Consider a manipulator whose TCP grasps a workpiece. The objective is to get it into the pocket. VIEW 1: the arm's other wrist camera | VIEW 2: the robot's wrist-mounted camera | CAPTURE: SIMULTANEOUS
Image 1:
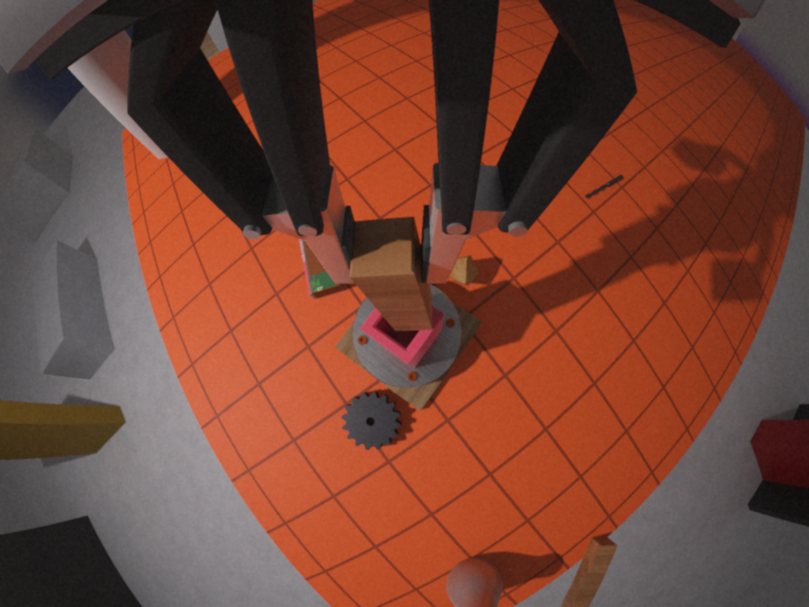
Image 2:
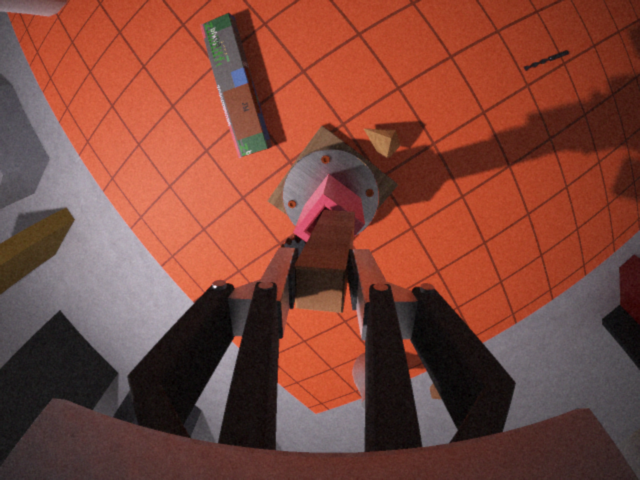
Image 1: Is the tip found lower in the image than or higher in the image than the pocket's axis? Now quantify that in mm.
higher, 3.9 mm
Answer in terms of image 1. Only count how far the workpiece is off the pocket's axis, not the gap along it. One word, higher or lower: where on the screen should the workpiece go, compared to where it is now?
lower
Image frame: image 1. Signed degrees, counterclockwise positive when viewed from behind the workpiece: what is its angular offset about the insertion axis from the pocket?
+36
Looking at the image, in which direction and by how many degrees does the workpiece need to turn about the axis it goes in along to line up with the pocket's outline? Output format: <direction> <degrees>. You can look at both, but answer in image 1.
clockwise 36
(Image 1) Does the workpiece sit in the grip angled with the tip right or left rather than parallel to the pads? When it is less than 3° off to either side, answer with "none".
right
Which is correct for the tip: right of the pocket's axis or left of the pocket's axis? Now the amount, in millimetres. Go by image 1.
right, 6.7 mm
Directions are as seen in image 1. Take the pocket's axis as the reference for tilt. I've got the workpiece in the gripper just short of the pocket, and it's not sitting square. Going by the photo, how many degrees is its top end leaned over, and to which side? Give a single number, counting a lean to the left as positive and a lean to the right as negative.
4°
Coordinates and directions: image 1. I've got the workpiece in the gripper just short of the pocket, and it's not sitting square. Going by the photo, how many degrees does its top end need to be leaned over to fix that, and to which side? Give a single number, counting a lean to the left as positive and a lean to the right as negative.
-4°
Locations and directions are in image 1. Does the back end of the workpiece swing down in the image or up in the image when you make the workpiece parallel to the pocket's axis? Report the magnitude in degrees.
down, 3°
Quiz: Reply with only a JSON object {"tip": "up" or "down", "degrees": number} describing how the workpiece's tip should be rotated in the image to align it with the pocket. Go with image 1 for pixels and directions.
{"tip": "up", "degrees": 3}
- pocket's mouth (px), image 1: [401, 321]
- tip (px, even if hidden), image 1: [413, 312]
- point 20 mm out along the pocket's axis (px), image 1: [398, 314]
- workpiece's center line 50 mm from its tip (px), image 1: [398, 280]
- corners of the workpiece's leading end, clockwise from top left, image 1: [397, 297], [430, 296], [430, 328], [397, 329]
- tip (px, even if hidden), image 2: [339, 225]
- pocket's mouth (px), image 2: [328, 228]
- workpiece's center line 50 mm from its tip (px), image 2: [329, 258]
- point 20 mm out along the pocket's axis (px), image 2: [326, 241]
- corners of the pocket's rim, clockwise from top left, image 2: [325, 206], [351, 226], [331, 249], [305, 231]
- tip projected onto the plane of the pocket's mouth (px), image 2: [339, 223]
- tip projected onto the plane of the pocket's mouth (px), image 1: [414, 314]
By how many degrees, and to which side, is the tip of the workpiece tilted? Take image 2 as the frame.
4° to the right
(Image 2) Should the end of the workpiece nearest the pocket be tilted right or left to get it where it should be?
left
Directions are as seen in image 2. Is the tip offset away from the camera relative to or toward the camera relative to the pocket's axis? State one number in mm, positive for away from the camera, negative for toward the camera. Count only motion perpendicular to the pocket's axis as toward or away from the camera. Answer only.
-4.4
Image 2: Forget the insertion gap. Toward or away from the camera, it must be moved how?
Away from the camera
